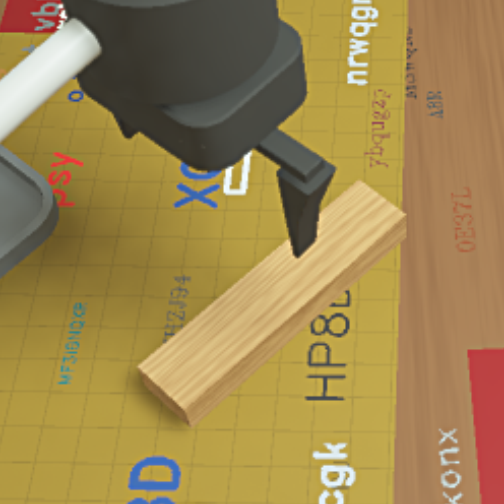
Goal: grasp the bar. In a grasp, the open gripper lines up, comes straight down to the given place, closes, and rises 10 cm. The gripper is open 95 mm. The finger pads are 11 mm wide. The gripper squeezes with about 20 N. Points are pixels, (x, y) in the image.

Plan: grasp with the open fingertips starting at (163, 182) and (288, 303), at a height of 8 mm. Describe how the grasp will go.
A finger hits the bar on the way in.
